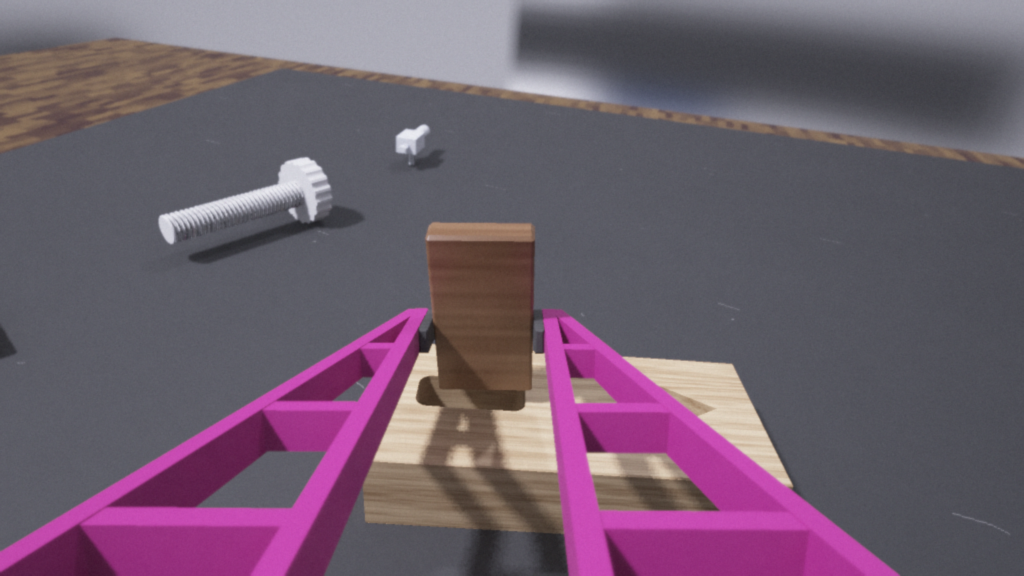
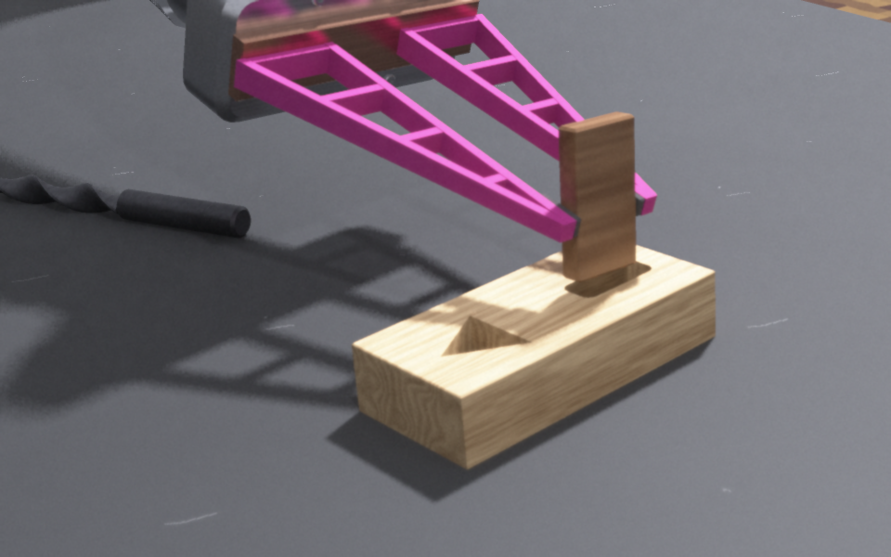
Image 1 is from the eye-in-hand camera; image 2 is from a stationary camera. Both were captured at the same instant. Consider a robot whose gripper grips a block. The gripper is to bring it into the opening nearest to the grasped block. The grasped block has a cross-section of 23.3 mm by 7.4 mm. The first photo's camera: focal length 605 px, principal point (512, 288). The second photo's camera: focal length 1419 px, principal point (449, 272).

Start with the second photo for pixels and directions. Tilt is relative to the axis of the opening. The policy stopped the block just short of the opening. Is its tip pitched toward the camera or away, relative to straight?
Its tip is pitched toward the camera.

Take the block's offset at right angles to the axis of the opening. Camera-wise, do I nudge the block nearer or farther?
farther

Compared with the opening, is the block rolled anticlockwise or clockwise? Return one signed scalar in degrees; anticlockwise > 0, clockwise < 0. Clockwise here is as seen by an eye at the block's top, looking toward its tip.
-1

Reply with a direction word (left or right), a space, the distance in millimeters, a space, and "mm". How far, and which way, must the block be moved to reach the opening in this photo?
right 2.3 mm
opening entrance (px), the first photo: (471, 392)
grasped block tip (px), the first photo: (486, 382)
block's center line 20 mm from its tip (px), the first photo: (484, 319)
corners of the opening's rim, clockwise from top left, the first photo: (420, 374), (525, 381), (525, 412), (413, 405)
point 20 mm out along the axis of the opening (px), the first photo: (475, 328)
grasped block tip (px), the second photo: (600, 270)
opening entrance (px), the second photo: (608, 277)
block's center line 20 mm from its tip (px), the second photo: (598, 203)
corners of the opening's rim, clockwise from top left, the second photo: (559, 288), (626, 257), (656, 267), (589, 299)
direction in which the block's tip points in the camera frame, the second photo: [0.06, 0.95, 0.32]
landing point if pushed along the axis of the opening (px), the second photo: (600, 282)
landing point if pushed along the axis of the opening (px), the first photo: (485, 393)
